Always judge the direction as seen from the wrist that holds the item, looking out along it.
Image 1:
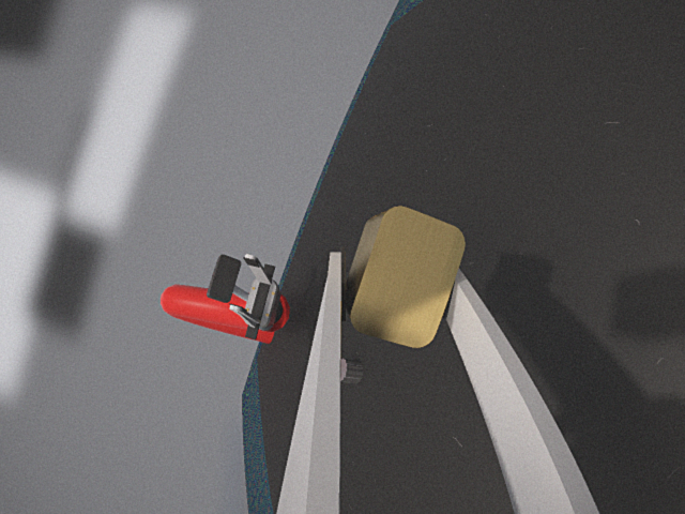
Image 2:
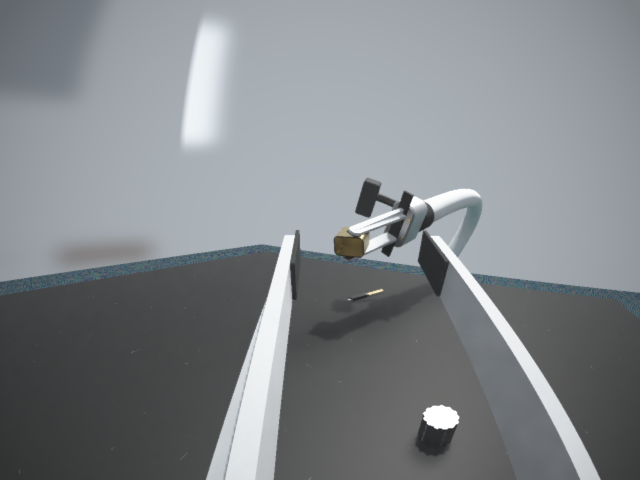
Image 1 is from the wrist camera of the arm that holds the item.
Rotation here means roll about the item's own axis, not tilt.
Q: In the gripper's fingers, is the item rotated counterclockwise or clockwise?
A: clockwise
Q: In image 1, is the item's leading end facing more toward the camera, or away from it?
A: away
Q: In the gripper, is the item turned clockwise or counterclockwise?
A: clockwise
